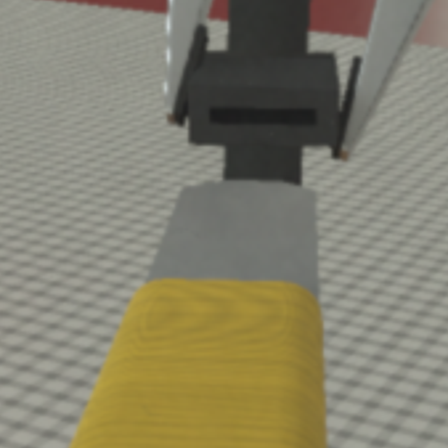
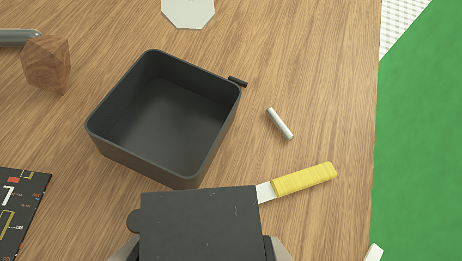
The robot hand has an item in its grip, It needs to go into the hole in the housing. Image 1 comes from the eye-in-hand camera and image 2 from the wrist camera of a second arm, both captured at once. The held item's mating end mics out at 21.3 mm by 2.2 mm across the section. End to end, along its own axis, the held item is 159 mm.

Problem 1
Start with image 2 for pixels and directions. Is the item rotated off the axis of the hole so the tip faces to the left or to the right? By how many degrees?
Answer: 0 degrees

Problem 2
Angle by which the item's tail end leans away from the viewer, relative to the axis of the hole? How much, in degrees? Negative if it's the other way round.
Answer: 0

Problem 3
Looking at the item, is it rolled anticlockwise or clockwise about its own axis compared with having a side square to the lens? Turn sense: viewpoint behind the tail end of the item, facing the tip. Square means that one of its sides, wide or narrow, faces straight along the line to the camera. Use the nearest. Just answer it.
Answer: Anticlockwise

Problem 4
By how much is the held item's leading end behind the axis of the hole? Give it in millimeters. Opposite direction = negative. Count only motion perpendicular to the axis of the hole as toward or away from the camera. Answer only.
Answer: 0
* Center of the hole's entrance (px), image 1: [263, 116]
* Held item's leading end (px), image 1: [251, 184]
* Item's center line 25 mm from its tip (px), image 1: [244, 221]
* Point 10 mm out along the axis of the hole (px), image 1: [261, 125]
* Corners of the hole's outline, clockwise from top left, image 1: [209, 107], [317, 109], [316, 125], [209, 123]
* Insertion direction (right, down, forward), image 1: [0.06, -0.20, 0.98]
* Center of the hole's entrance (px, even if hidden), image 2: [198, 192]
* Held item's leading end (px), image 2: [189, 29]
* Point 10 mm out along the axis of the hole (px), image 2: [197, 161]
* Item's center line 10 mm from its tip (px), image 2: [188, 10]
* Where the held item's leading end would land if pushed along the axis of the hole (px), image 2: [198, 192]
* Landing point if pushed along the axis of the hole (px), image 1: [263, 115]
